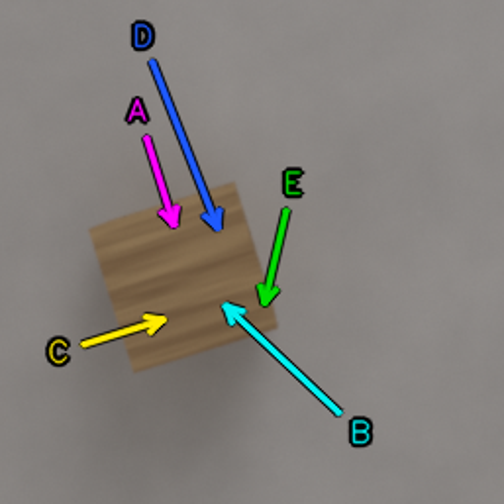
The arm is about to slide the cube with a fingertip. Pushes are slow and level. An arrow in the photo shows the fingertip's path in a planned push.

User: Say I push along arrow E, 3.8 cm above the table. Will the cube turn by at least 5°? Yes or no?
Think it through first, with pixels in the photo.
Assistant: The push goes from (286, 210) to (264, 303).
In the photo, it goes mostly down.
The center of mass is at (187, 270). Projected to the push's height, it's at (184, 277).
The push's line passes right of the center of mass.
Pushing down, right of the center of mass, turns it clockwise.
Answer: Yes
